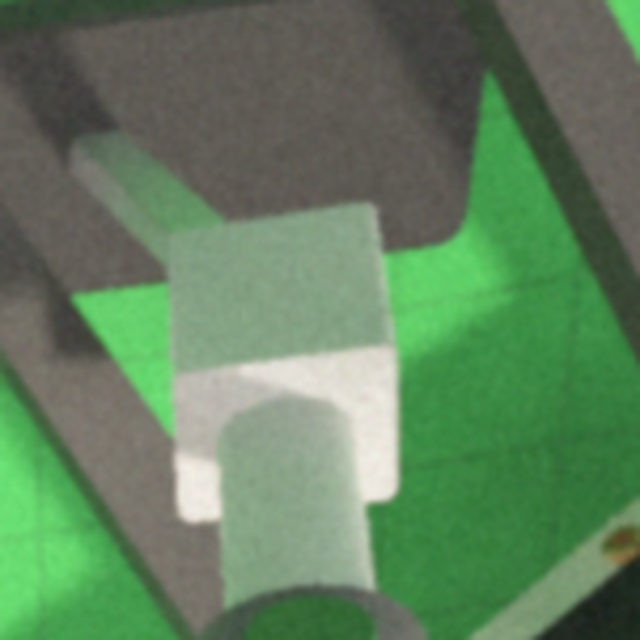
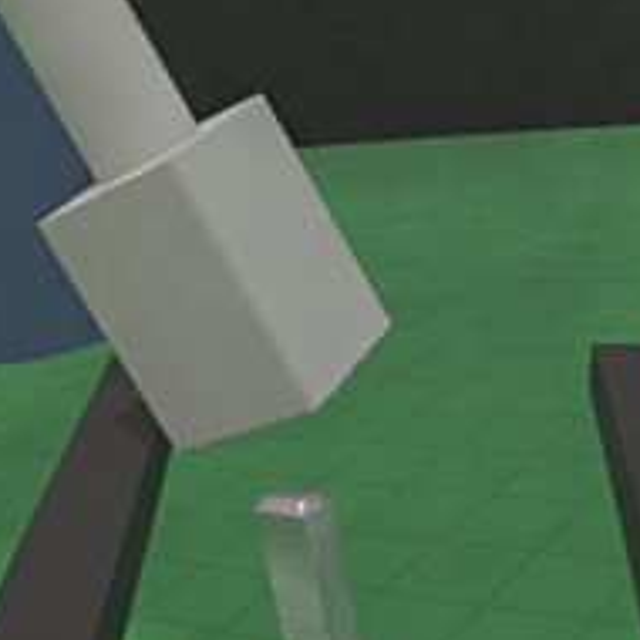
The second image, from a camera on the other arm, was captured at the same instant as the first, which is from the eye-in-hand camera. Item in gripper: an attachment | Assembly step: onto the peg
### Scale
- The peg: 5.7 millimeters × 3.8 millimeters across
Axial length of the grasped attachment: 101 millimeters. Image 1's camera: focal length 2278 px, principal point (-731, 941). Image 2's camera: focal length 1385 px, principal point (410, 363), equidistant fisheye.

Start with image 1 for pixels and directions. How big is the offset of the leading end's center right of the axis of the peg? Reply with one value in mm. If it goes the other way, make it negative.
-2.4
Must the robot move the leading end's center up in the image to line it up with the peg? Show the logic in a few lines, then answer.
Leading end at (270, 290), peg at (258, 302)
Gap along the axis ≈ 8.1 mm
Pushed straight on, it lands at (241, 263)
Its miss has a component of 39.6 px up in the image
Scale that way ≈ 10.87 px/mm
Offset = 39.6 / 10.87 = 3.6 mm
Answer: no
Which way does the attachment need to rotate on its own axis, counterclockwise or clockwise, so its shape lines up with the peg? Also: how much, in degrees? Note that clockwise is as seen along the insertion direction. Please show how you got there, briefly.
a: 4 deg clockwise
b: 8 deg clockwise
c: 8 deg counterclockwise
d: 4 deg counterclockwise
Across its leading end, its midline runs from (170, 305) to (374, 275)
Matched to the peg, that would run from (170, 293) to (373, 287)
So it's rolled about 8° counterclockwise
Answer: b
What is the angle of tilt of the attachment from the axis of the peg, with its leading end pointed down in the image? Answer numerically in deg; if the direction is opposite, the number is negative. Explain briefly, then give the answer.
Leading end at (270, 290)
30 mm back along its center line: (288, 484)
If it were straight, that would be at (400, 408)
The difference has a component of 87.1 px down in the image
At about 12.24 px/mm, that's 87.1 / 12.24 = 7.1 mm
Its rear end leans asin(7.1 / 30) = 14° that way, so its leading end points up in the image
Answer: -14
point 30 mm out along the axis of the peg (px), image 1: (380, 416)
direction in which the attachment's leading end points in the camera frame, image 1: [0.24, -0.72, 0.66]
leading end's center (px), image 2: (285, 389)
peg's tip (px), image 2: (290, 494)
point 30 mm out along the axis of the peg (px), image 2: (221, 151)
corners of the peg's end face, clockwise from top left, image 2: (255, 498), (280, 483), (325, 489), (301, 505)
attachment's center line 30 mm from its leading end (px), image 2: (108, 88)
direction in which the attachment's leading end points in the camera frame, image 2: [0.47, 0.83, 0.29]
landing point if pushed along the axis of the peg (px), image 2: (302, 474)
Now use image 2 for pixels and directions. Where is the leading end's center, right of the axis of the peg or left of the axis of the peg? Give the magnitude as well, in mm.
right, 1.4 mm
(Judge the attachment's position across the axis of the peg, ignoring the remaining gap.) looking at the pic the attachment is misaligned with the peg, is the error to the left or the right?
to the right
